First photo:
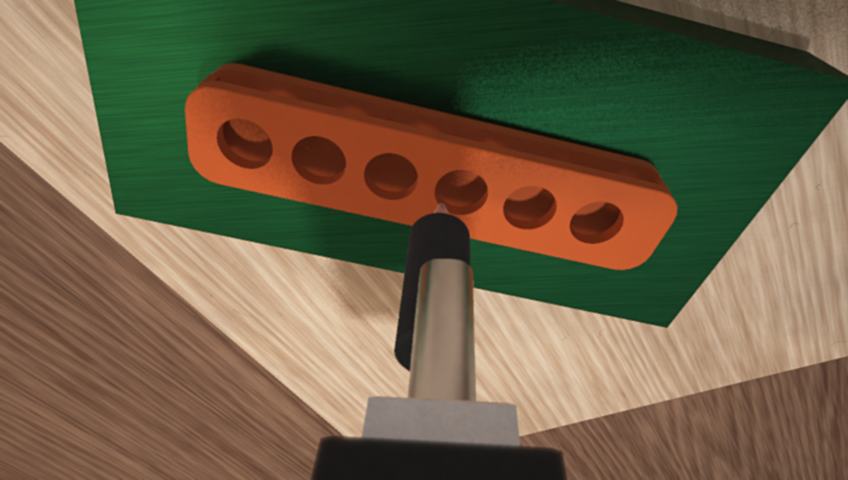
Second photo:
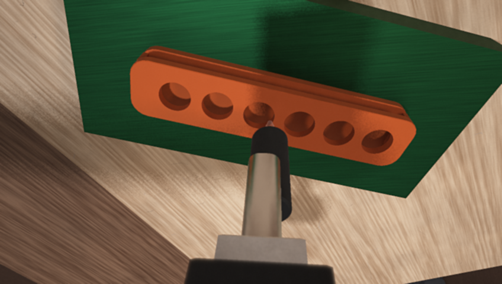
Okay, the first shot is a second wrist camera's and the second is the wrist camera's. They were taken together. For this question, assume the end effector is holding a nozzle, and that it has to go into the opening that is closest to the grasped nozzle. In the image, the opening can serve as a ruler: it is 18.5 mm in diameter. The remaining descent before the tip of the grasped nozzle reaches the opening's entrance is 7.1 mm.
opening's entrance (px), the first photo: [461, 193]
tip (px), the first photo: [441, 205]
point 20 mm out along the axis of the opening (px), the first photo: [461, 227]
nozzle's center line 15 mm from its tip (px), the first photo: [439, 233]
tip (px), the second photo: [270, 122]
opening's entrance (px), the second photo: [258, 115]
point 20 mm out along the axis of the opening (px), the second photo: [257, 136]
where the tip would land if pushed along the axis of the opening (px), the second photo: [270, 115]
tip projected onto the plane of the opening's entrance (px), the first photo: [442, 194]

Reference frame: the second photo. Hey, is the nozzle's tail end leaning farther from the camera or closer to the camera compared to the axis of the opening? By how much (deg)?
0°

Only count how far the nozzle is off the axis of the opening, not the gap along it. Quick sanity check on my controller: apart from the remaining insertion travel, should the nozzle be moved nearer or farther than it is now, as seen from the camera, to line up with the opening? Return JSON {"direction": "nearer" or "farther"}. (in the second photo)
{"direction": "farther"}

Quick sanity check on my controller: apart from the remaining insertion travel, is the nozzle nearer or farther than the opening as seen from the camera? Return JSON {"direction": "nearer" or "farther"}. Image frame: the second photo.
{"direction": "nearer"}

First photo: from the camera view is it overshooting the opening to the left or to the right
to the left

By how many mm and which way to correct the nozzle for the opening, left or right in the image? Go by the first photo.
7 mm right
